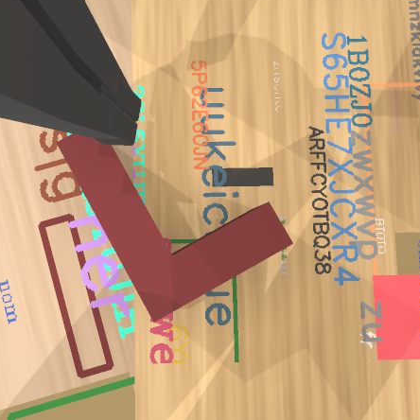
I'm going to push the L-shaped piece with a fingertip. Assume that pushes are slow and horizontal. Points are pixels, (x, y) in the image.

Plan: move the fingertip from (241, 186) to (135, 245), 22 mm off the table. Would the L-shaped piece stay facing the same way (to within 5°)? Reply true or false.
true
